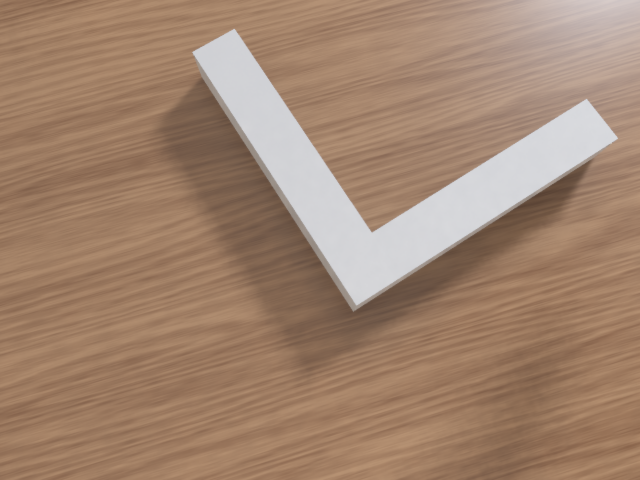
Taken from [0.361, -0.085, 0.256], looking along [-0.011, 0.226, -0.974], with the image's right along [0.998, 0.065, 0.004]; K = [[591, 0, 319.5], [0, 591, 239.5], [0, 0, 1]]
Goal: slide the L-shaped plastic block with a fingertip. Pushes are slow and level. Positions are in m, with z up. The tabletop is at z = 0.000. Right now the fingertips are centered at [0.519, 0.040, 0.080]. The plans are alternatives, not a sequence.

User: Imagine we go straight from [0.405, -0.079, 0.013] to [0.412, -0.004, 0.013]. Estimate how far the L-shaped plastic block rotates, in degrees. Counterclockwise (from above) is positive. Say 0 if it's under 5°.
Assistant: 18

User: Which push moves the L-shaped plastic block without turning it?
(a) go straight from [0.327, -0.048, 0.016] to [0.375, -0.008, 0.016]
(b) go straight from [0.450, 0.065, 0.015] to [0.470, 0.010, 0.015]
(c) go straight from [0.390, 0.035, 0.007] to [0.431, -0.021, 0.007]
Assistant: (a)
